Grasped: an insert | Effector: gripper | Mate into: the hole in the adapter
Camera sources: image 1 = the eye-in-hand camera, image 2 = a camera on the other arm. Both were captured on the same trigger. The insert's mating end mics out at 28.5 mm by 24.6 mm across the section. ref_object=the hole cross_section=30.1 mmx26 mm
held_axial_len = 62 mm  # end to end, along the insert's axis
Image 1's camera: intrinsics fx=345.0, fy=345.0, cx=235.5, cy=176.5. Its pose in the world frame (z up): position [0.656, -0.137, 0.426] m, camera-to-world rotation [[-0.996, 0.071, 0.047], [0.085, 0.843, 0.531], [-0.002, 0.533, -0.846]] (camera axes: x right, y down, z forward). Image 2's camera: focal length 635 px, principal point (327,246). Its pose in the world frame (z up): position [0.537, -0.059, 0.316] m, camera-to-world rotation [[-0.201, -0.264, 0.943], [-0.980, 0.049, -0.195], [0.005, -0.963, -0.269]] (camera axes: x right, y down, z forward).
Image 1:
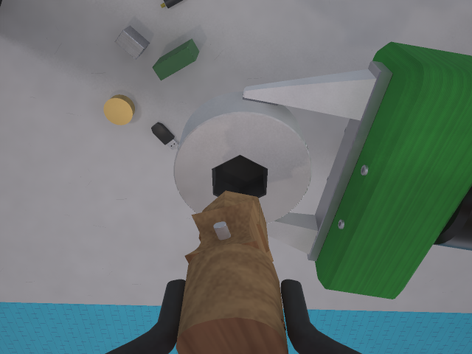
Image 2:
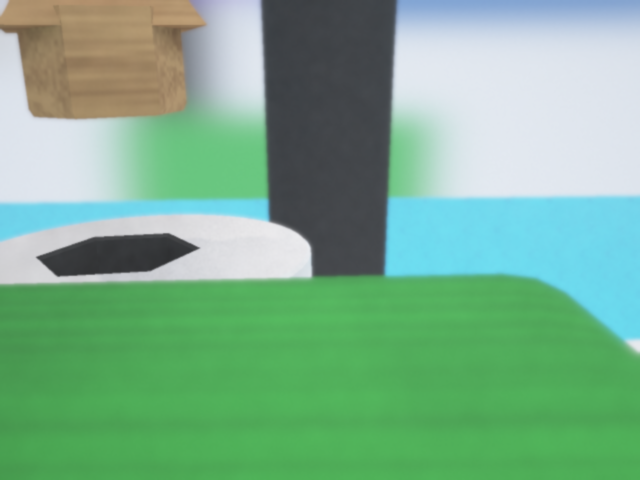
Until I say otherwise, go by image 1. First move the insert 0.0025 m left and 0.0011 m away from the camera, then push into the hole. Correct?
Not yet. That move goes the wrong way. Turn the insert 16.2° clockwise, as seen from its rear end. Move the insert 0.0025 m right and 0.0011 m away from the camera. Then guide it straight in.
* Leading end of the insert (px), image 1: (234,214)
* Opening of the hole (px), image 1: (239,182)
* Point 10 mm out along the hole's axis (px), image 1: (239,194)
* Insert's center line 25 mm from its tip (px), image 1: (234,257)
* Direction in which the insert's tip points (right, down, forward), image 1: [0.00, -0.56, 0.83]
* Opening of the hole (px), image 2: (119,252)
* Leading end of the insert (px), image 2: (111,113)
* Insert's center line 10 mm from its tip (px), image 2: (105,58)
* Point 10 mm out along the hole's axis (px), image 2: (113,202)
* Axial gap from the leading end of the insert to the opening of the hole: 0.0265 m
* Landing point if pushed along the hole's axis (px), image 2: (127,248)
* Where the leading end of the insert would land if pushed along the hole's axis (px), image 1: (234,180)
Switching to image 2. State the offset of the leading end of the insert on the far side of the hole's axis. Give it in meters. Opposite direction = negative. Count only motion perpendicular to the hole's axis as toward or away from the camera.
0.0022
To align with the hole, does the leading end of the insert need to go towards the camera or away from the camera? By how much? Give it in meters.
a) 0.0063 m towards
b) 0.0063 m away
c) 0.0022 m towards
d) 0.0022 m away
c
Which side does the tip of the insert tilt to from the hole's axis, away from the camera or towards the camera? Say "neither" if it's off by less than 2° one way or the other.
neither
